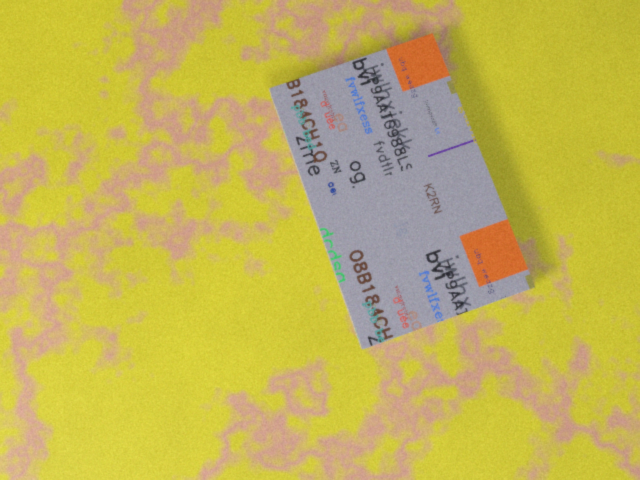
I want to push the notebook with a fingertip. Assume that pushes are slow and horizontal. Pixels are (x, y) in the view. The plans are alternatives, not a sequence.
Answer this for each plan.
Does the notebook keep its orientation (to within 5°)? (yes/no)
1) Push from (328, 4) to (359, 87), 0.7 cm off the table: yes
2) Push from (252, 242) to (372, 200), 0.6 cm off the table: yes
